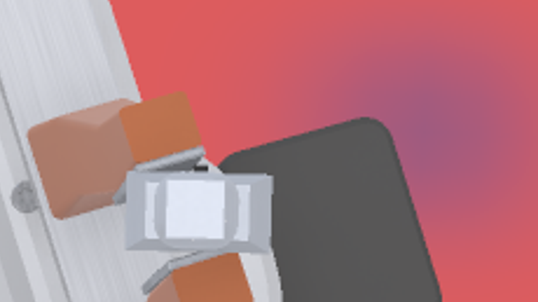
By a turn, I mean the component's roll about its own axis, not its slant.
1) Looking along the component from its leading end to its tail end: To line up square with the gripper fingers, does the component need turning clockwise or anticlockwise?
anticlockwise
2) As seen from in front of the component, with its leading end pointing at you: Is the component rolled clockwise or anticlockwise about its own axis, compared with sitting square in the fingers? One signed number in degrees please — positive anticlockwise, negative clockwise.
-20
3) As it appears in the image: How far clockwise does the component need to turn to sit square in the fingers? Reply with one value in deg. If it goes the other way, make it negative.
-20
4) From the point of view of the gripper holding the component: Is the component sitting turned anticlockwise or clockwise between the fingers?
anticlockwise
